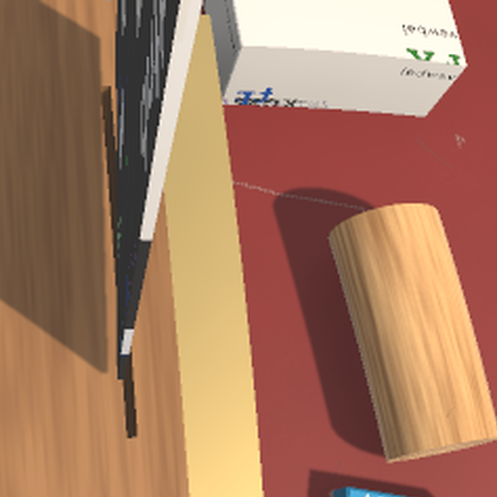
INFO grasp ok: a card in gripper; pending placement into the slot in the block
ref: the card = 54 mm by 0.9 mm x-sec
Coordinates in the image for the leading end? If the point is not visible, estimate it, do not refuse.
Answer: [119, 191]
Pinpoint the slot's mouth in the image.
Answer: [118, 247]
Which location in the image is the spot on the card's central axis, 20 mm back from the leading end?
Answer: [125, 123]
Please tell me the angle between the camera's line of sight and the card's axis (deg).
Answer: 25
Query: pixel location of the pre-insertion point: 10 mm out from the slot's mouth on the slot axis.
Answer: [123, 217]
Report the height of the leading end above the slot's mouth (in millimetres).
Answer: 4
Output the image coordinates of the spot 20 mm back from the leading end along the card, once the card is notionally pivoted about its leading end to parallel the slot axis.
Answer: [131, 118]
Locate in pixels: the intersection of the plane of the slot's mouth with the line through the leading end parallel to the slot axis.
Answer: [117, 202]
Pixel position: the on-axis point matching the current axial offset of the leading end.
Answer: [120, 237]
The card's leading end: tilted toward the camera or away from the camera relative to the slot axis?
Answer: away
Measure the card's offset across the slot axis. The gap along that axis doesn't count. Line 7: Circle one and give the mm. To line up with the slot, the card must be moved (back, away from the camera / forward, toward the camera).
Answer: Forward, toward the camera, 7 mm
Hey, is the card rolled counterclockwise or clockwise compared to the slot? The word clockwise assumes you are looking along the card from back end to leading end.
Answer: clockwise
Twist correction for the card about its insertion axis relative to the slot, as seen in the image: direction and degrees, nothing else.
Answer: counterclockwise 4°
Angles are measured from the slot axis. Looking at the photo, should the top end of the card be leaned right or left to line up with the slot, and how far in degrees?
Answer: Right, 2°
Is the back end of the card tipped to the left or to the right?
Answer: left
